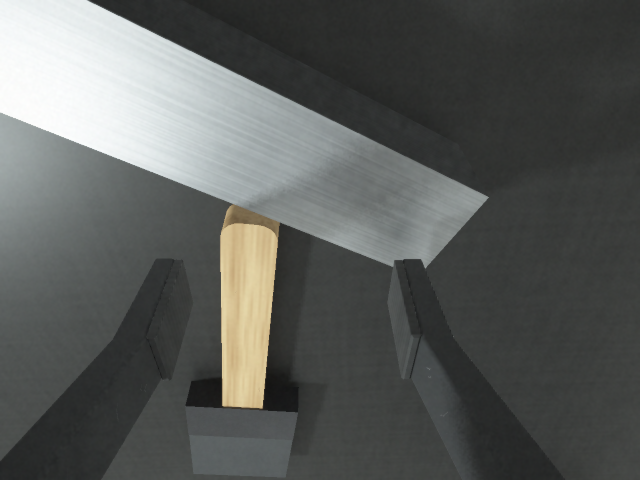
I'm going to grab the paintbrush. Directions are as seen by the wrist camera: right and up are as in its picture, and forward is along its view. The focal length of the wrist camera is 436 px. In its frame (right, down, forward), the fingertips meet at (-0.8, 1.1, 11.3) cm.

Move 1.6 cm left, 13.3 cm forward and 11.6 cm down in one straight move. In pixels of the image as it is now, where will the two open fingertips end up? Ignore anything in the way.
(230, 464) and (323, 463)

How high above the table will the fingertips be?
0.7 cm

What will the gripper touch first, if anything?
The paintbrush
